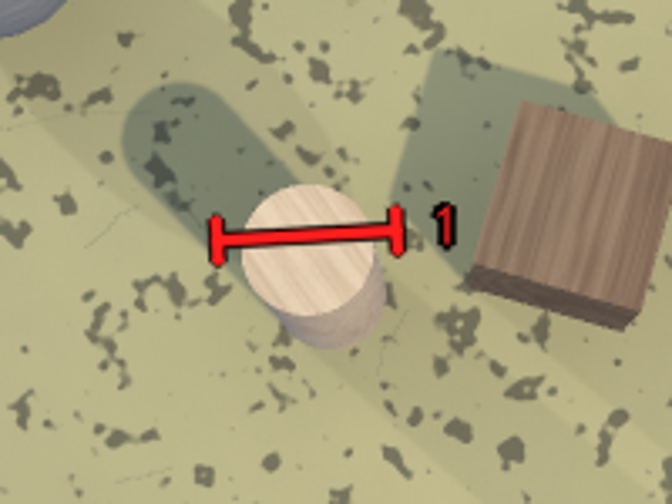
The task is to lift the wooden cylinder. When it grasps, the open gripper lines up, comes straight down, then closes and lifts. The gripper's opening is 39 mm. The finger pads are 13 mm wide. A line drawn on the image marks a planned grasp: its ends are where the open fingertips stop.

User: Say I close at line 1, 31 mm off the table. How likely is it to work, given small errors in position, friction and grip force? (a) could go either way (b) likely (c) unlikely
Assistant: b
